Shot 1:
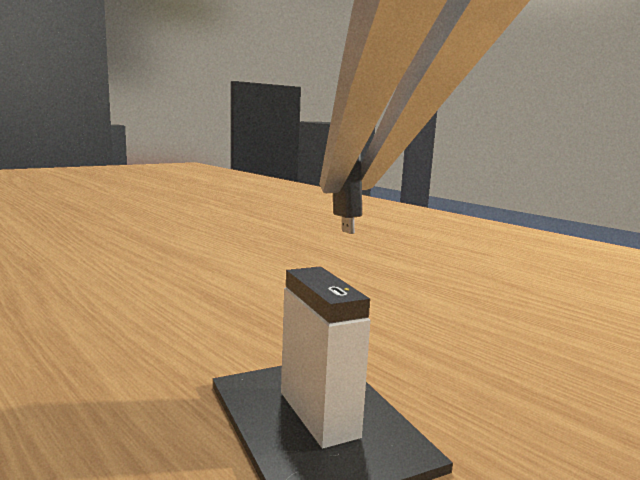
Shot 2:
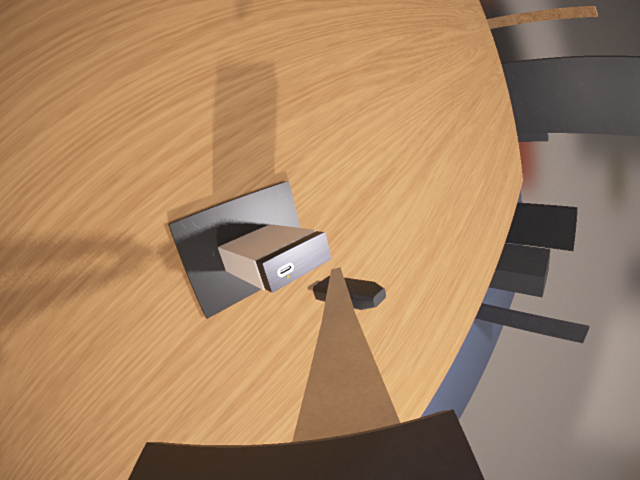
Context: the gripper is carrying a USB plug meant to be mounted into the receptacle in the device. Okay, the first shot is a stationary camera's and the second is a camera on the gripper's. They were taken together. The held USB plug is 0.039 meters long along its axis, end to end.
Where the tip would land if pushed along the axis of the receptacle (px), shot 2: x=283, y=274
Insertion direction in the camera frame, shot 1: [-0.05, 0.97, 0.24]
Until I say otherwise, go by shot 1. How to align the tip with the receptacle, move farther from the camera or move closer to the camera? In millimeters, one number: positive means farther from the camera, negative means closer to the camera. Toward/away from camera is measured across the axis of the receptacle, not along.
1
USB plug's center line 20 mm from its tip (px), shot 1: x=346, y=183
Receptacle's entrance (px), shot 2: x=285, y=269
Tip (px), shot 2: x=313, y=285
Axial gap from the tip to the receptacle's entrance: 26 mm
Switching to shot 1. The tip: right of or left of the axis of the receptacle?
Right
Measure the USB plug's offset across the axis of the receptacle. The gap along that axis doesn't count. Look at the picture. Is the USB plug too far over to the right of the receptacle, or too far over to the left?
right
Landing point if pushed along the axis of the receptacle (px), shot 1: x=344, y=292
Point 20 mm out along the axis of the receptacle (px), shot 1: x=340, y=245
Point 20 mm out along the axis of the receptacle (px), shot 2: x=307, y=277
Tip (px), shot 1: x=348, y=232
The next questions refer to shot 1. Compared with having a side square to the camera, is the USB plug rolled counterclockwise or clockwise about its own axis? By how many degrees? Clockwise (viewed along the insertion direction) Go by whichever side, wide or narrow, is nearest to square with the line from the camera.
Counterclockwise, 29°
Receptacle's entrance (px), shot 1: x=337, y=291
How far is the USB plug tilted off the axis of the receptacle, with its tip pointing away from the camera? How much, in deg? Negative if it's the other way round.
-2
